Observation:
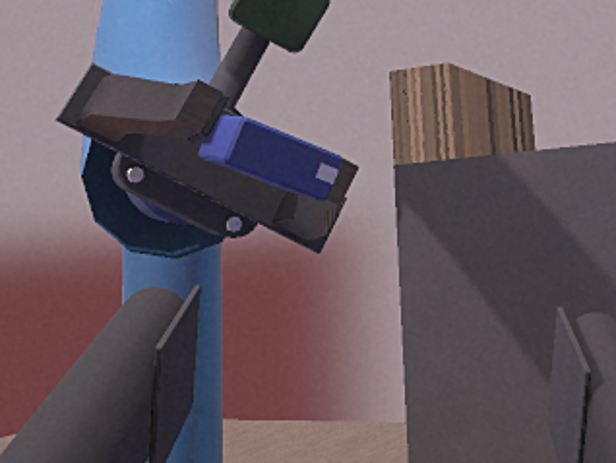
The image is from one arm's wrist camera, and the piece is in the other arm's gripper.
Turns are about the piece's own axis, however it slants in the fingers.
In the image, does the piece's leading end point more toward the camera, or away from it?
toward
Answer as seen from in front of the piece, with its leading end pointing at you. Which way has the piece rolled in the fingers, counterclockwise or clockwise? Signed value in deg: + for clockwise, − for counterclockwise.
-7
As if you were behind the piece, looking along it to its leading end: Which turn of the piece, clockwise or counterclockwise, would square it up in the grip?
counterclockwise
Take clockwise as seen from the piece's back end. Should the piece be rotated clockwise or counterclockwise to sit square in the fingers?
counterclockwise
